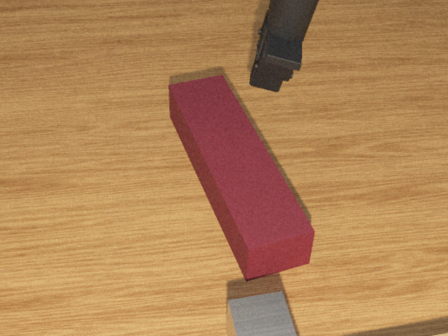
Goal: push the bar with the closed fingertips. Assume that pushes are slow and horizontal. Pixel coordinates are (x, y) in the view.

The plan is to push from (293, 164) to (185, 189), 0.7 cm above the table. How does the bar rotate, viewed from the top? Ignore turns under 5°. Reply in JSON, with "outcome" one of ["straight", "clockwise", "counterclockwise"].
{"outcome": "clockwise"}
